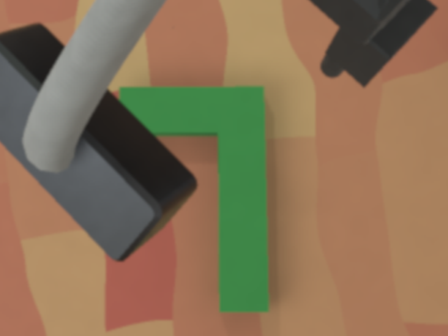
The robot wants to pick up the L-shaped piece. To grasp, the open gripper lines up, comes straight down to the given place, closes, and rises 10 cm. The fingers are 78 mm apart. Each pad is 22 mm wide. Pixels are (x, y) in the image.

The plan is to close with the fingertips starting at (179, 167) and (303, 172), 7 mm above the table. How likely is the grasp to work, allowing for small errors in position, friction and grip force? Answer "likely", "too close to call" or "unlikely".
likely
